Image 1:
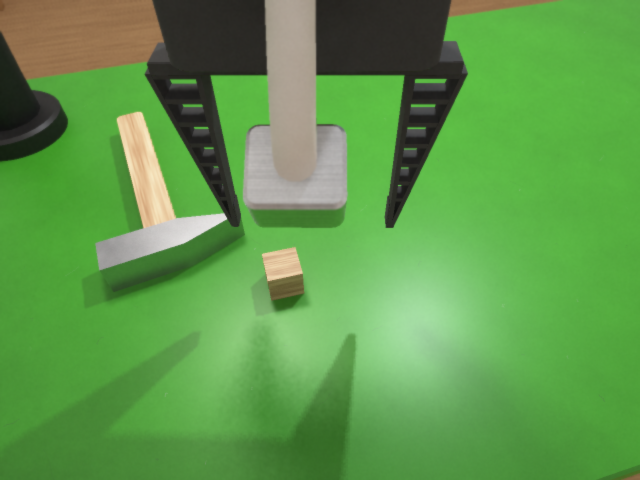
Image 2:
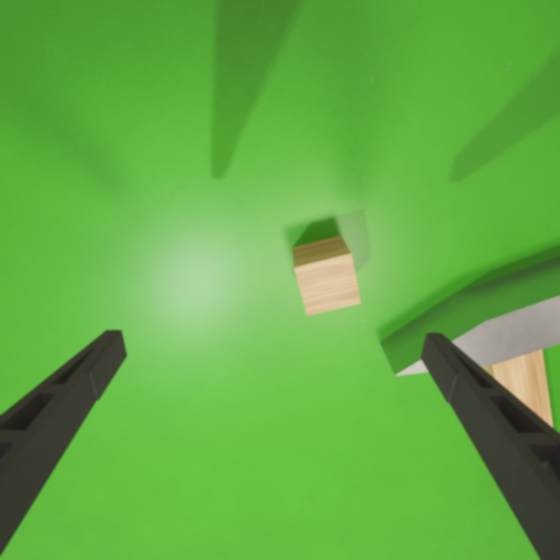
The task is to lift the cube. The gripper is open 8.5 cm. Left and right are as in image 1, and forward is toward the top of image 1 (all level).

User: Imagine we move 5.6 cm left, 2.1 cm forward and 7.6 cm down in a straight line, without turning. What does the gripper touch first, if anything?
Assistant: The hammer
